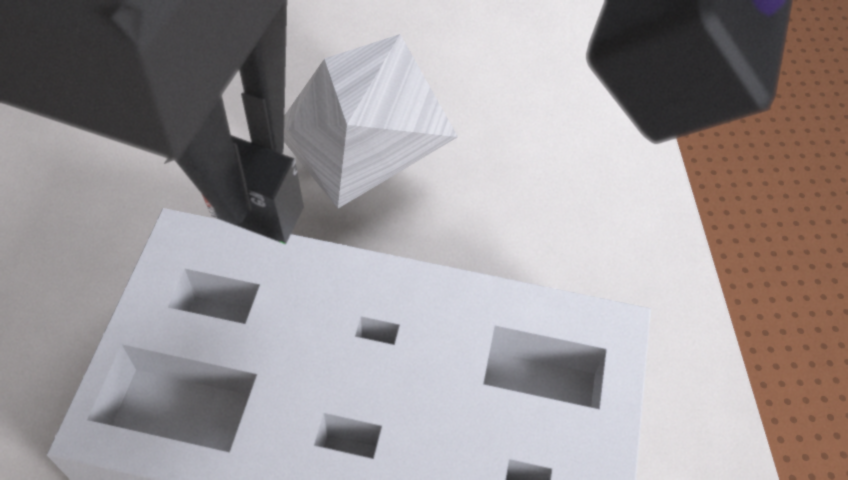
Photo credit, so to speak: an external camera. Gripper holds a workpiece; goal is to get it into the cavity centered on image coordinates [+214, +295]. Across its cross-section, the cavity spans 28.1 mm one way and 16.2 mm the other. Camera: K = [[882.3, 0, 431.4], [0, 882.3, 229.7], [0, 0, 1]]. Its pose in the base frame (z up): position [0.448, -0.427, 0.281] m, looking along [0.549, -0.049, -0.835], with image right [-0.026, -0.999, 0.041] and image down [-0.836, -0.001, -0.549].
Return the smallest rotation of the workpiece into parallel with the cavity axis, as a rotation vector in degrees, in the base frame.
[-1, 11, 0]
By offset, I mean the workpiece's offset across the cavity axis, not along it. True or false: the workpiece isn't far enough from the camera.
False
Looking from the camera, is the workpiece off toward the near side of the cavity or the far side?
Far side
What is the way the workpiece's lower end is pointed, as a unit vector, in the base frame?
[0.19, 0.01, -0.98]
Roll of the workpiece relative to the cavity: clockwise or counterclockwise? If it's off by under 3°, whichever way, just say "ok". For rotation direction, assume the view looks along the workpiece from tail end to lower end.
Clockwise
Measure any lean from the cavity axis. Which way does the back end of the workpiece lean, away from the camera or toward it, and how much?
Toward the camera, 10.6 degrees.
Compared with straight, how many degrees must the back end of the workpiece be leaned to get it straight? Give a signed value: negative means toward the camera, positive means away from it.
+10.6°
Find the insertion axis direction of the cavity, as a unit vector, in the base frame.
[0.00, 0.00, -1.00]
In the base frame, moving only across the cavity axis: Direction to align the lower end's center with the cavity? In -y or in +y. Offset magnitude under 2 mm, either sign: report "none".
+y
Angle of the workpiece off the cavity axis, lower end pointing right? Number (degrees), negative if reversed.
2.8
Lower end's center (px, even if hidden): (258, 212)
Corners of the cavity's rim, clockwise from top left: (184, 268), (260, 284), (245, 324), (167, 307)
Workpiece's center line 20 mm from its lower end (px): (250, 186)
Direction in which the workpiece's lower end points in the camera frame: [-0.06, 0.38, 0.92]
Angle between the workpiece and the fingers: 10.6°
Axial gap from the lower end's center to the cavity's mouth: 33.9 mm
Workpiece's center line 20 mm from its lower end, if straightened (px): (250, 176)
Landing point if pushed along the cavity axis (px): (269, 266)
